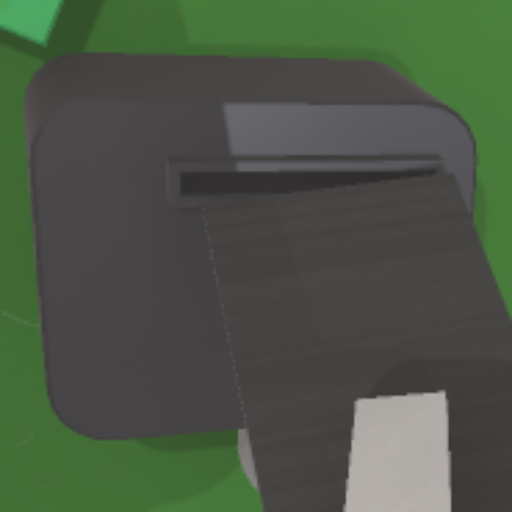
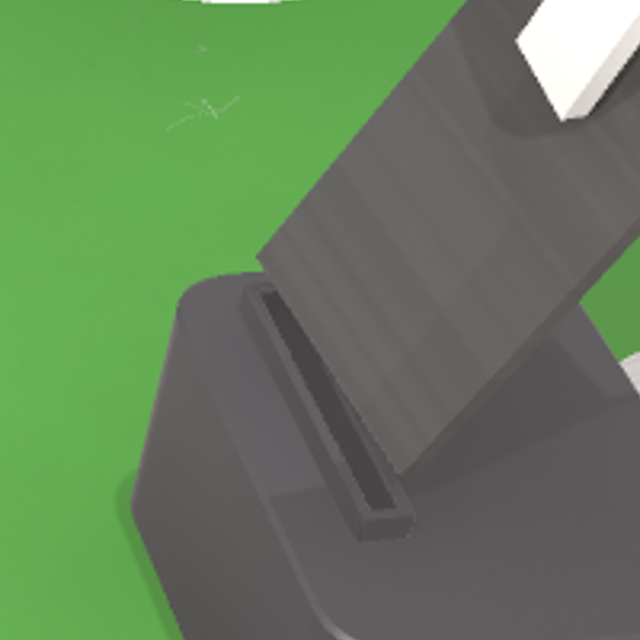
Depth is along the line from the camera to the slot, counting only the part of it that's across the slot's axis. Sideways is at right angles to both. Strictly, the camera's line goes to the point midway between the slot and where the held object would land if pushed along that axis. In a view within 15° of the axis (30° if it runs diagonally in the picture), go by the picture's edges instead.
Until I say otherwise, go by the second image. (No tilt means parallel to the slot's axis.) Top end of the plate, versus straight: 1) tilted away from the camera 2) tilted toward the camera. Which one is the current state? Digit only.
1
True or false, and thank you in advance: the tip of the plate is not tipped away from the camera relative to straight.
True
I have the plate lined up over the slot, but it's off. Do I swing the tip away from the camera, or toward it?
Away from the camera.
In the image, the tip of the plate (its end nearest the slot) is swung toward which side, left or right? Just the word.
left
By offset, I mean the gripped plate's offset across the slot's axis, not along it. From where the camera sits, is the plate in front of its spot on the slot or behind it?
behind
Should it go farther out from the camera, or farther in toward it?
Farther in toward the camera, 2.1 mm.
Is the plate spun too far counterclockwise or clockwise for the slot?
Counterclockwise
